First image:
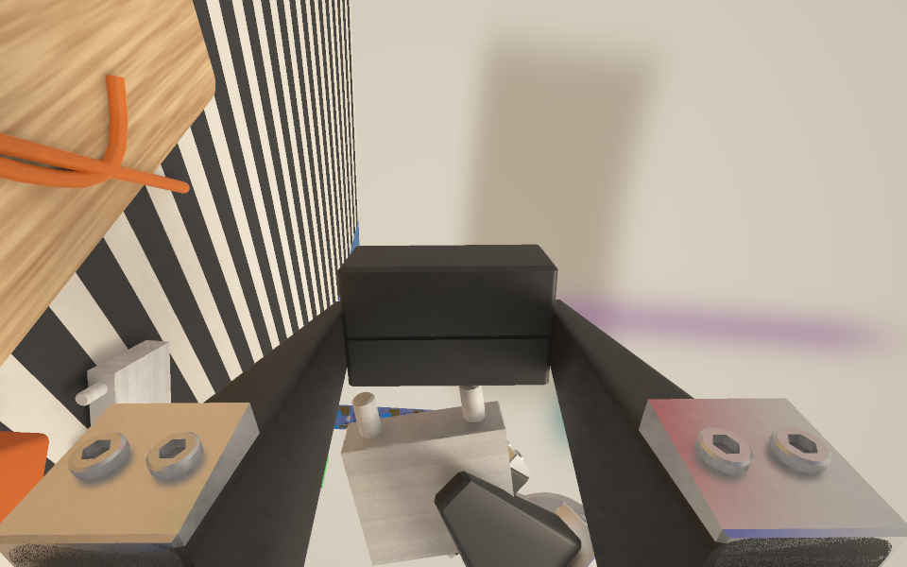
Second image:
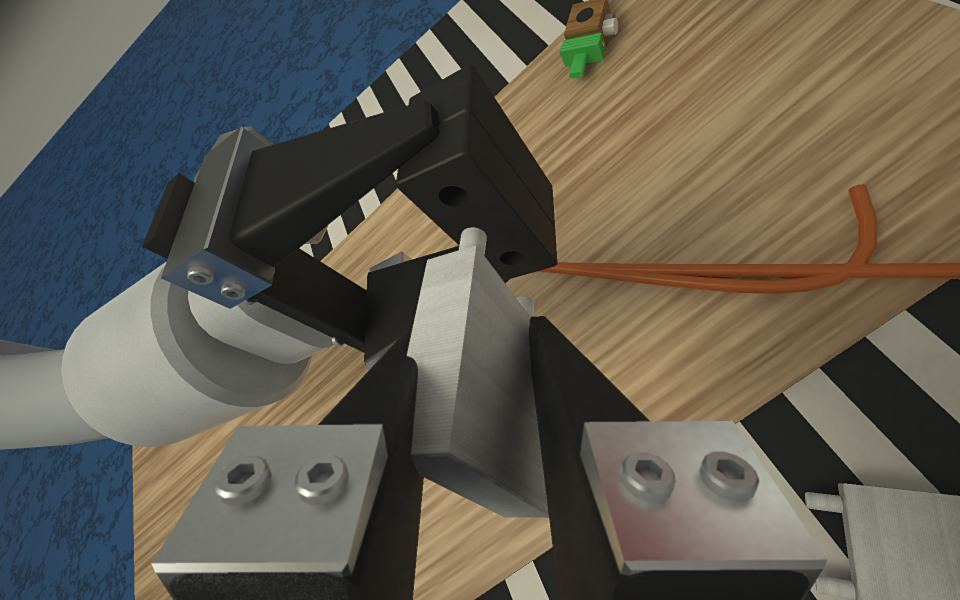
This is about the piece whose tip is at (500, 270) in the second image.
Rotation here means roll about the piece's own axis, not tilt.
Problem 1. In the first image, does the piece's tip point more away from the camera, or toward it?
toward
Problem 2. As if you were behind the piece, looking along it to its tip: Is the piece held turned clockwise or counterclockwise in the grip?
counterclockwise
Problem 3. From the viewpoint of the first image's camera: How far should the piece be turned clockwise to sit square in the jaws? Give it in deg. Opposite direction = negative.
-28
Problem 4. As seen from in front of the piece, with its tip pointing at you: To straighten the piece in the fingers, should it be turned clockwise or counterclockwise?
counterclockwise
